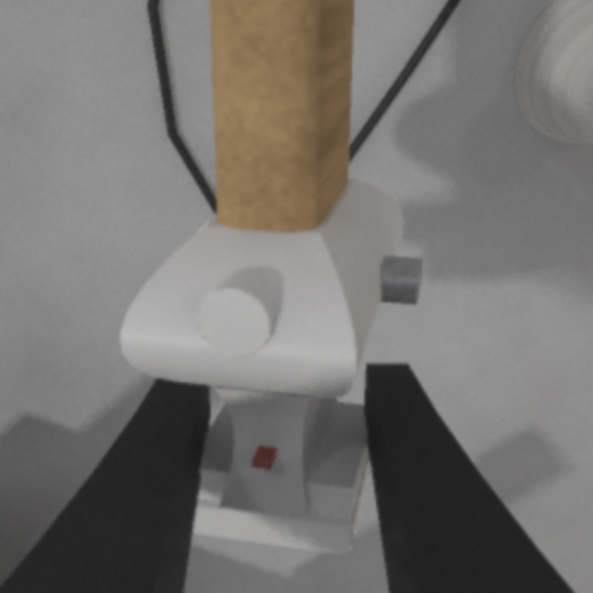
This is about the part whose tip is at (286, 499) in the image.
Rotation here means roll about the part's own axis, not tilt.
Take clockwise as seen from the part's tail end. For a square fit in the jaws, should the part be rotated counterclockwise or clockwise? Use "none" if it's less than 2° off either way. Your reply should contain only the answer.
Counterclockwise

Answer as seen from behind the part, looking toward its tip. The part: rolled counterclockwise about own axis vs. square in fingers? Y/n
No
